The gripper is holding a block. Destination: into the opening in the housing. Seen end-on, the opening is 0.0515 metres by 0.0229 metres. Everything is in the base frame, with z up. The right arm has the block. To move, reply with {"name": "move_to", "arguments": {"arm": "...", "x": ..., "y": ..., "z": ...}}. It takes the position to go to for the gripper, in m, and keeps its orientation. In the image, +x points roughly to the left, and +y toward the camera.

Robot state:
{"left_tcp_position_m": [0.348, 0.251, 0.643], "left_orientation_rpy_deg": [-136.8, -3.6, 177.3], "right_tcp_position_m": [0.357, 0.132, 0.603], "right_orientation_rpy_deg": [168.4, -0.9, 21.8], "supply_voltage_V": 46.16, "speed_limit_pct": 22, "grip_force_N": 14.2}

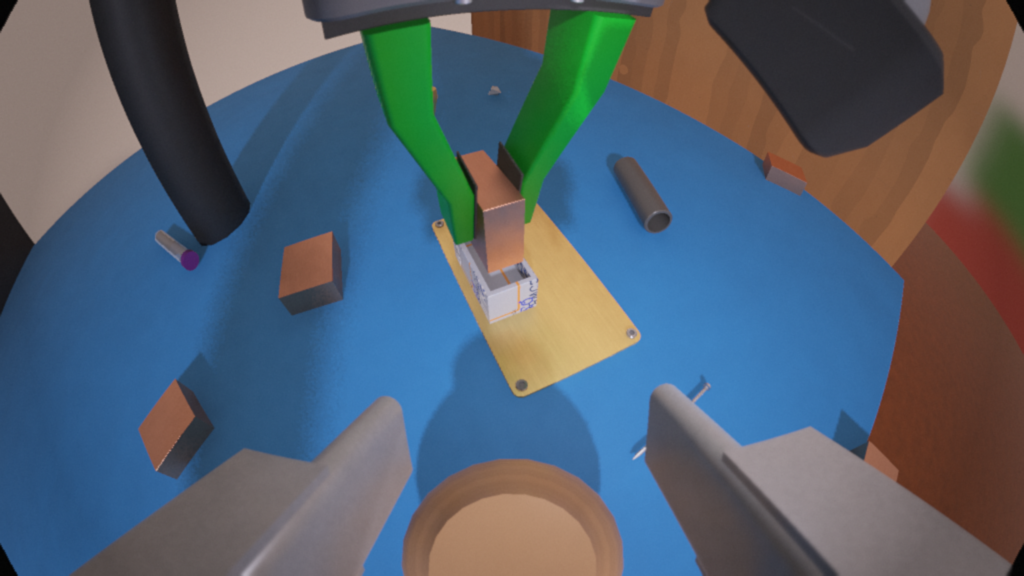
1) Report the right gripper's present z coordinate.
0.603 m
